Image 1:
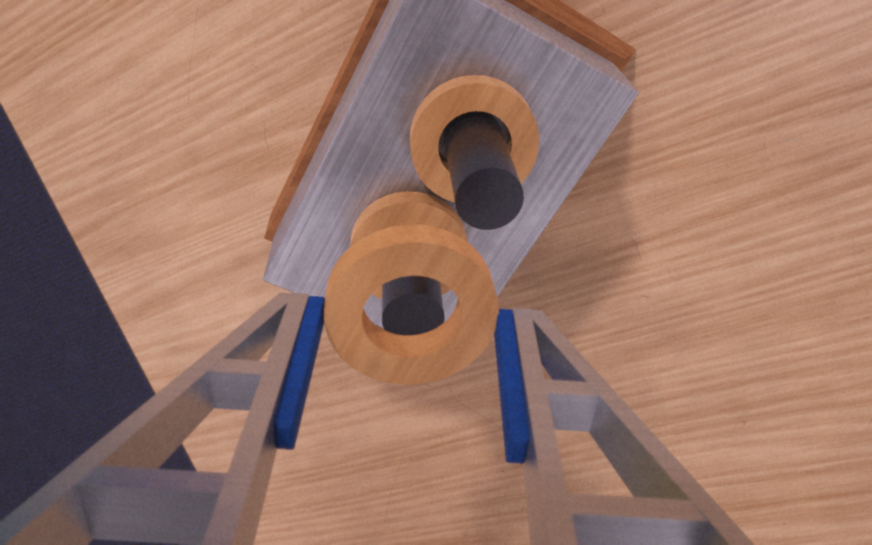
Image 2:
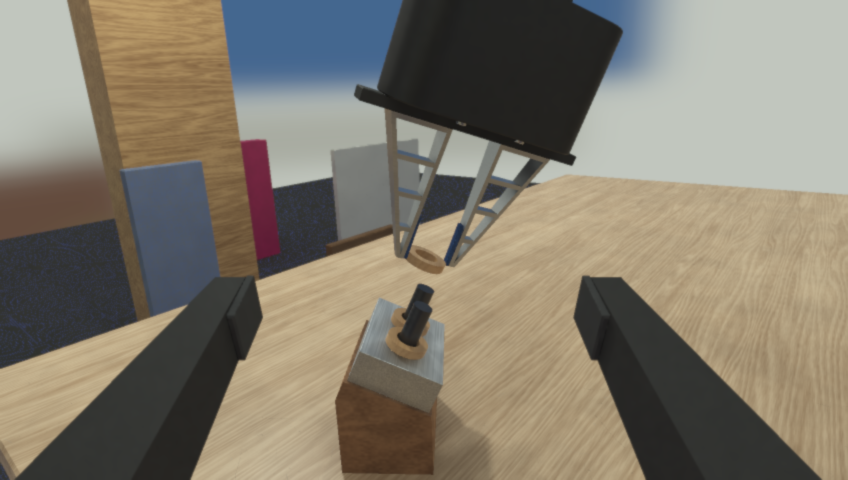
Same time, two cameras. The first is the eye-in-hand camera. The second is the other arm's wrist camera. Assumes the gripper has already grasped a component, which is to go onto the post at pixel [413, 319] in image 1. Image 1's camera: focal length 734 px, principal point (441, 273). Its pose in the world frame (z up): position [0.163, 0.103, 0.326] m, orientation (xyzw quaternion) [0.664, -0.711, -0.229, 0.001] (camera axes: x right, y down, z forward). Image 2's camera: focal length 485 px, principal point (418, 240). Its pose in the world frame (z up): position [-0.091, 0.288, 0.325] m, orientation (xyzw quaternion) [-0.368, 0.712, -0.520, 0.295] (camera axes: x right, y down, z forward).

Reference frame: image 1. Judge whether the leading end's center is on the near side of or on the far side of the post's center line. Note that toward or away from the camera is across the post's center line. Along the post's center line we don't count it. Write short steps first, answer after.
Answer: Image 1: leading end at (410, 297), post at (413, 319)
Image 2: leading end at (422, 263), post at (423, 306)
Let g be the gap along the axis, d the offset away from image 1's camera, and s the offset to the right in image 1
s ≈ -0.3 mm
In image 1 it looks -3.2 mm out along the axis: 0.59 g + 0.81 d = -3.2
In image 2 it looks 22.2 mm out along the axis: 0.92 g - 0.32 d + 0.24 s = 22.2
Solving: g = 18.2 mm, d = -17.2 mm
Answer: near side
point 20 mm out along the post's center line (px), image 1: (417, 394)
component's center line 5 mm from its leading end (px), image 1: (412, 317)
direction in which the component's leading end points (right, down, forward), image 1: [-0.10, -0.54, 0.84]
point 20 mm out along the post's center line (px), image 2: (437, 275)
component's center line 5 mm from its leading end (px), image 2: (426, 255)
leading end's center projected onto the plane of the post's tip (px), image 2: (410, 290)
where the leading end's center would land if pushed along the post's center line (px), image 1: (406, 235)
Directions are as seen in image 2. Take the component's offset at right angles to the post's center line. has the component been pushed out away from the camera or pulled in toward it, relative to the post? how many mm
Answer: pushed out away from the camera, 13.7 mm
